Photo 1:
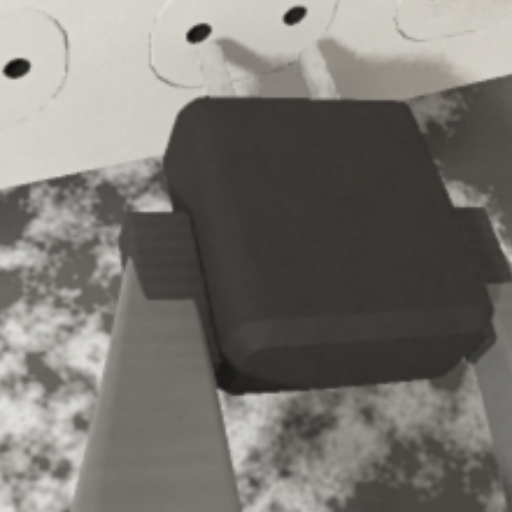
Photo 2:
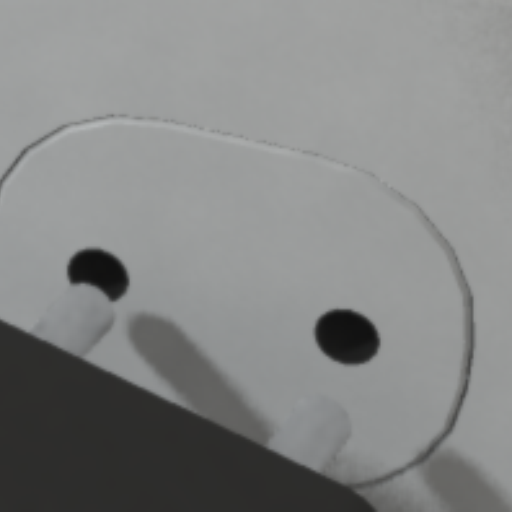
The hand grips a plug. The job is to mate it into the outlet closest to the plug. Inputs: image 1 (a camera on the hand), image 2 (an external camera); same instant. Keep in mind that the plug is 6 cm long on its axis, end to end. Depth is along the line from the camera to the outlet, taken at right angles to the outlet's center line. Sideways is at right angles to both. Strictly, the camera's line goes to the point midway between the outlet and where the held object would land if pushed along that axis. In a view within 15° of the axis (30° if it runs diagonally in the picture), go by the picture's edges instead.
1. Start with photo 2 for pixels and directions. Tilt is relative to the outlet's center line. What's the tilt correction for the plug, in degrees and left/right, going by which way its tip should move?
10° left
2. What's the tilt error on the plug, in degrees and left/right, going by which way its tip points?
10° right
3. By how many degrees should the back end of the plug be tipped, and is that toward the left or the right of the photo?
10°, toward the right.
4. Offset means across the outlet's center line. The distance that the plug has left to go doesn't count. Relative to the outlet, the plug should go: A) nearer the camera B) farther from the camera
A
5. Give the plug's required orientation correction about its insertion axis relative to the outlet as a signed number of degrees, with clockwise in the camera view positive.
-7°
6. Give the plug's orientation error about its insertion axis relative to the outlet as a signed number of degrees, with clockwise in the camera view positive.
7°
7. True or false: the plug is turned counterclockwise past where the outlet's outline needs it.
False
